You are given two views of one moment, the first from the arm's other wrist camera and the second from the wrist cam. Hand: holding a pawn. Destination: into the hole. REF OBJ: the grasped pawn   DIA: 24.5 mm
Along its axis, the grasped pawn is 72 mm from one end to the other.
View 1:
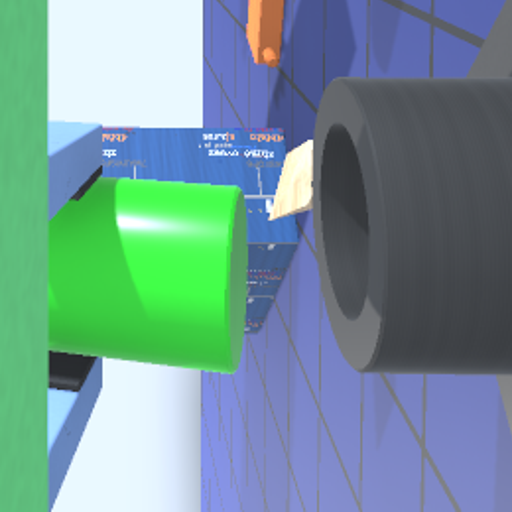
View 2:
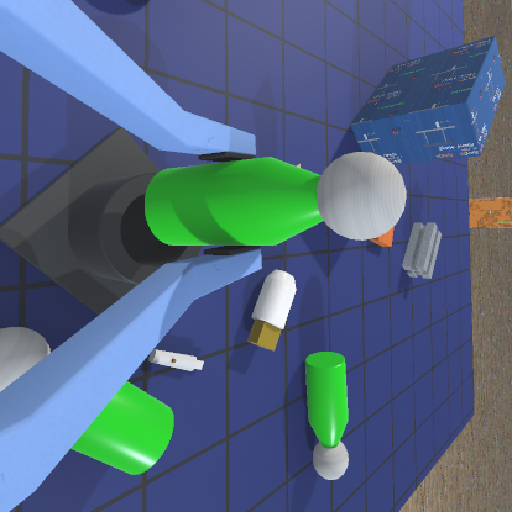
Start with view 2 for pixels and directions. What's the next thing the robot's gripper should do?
Tilt the pawn's tail end 14.6 degrees toward the viewer, pivoting on its leading end. Move the pawn 7.4 mm toward the bottom of the picture and 3.1 mm away from the viewer. Then guide it straight in.
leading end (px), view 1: (239, 277)
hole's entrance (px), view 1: (342, 218)
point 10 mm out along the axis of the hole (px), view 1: (271, 218)
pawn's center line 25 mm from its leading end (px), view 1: (66, 260)
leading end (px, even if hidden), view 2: (173, 206)
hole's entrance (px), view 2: (158, 229)
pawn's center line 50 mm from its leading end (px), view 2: (318, 198)
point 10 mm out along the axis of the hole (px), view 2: (174, 229)
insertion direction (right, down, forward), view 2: [-0.76, 0.03, 0.65]
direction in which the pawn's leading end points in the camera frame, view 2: [-0.90, 0.05, 0.44]
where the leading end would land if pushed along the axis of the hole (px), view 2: (149, 208)
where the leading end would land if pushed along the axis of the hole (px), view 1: (347, 279)
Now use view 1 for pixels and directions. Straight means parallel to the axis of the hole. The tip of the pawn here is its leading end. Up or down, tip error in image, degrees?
Down 4.4°
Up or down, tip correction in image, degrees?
Up 4.4°
